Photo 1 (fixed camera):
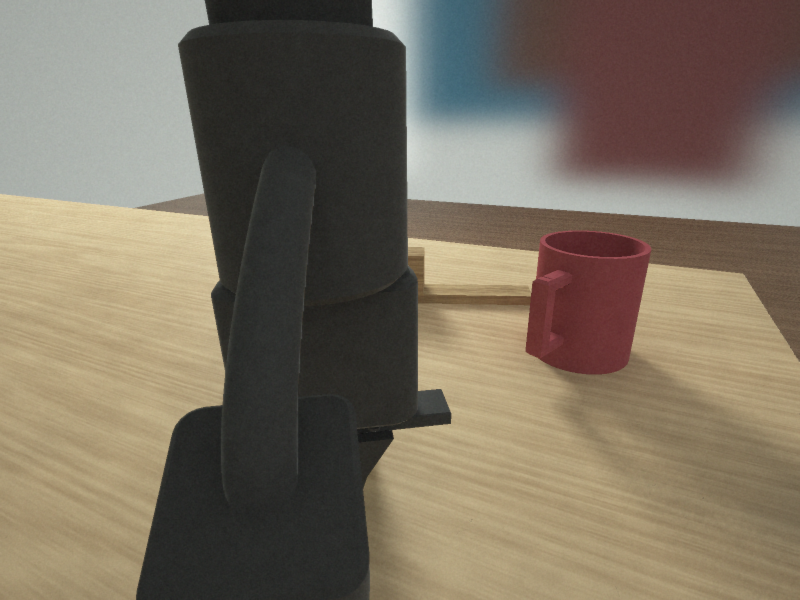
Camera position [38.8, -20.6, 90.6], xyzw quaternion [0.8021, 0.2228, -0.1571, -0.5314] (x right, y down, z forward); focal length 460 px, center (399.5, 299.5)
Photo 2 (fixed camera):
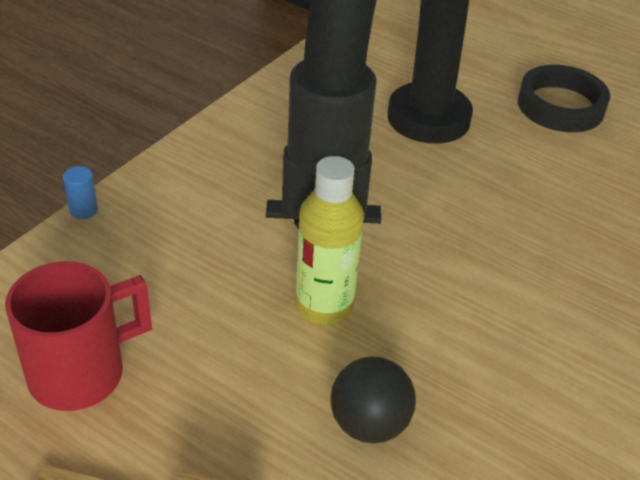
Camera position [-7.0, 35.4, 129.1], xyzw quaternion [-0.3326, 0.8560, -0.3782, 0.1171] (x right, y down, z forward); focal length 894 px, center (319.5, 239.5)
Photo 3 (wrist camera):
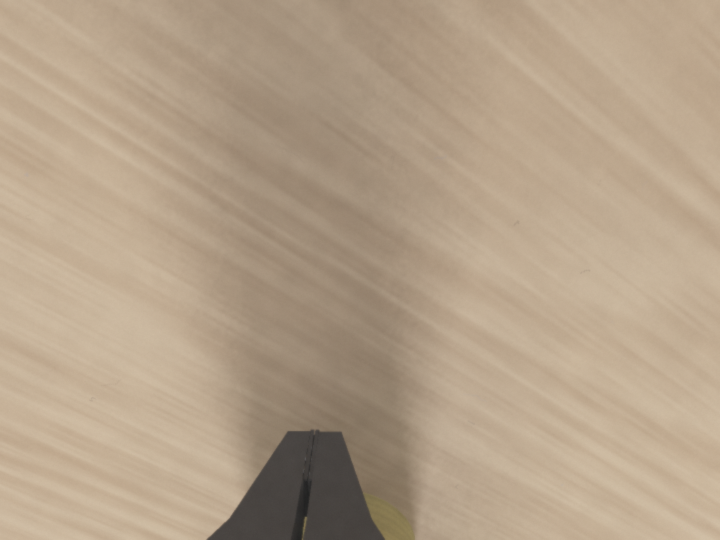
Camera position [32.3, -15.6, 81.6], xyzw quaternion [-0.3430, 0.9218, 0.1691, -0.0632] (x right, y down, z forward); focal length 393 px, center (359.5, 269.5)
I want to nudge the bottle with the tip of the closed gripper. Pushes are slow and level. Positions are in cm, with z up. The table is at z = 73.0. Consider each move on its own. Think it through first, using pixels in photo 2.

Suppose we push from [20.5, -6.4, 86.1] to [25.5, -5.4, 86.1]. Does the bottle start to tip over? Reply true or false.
Center of mass: [328, 250]
Path: [383, 204] to [322, 180]
The push is 13.1 cm up, and the edge of the base is 2.5 cm past the center of mass.
Tipping takes table friction over about 0.2, and most tables have more.
Answer: true

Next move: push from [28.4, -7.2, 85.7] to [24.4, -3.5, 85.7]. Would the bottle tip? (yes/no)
Center of mass: [328, 250]
Path: [310, 157] to [317, 202]
The push is 12.7 cm up, and the edge of the base is 2.5 cm past the center of mass.
Tipping takes table friction over about 0.2, and most tables have more.
Answer: yes
